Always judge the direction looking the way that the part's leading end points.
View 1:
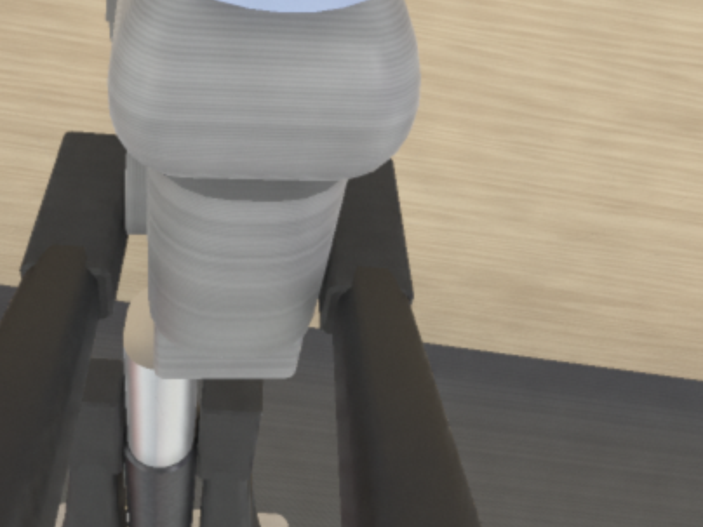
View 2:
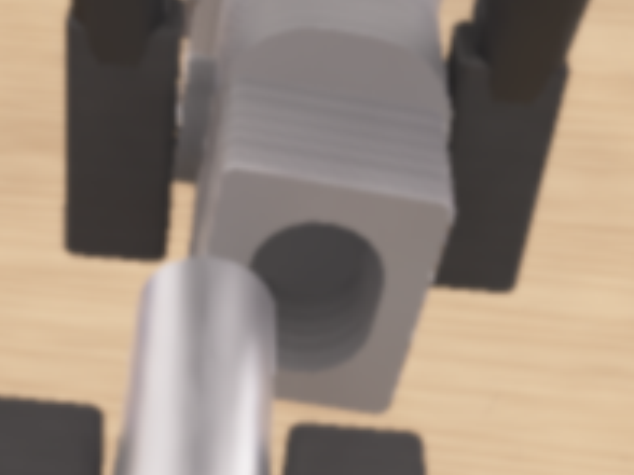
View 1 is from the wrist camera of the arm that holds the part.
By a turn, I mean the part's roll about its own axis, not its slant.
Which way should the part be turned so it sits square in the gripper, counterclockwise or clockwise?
Clockwise
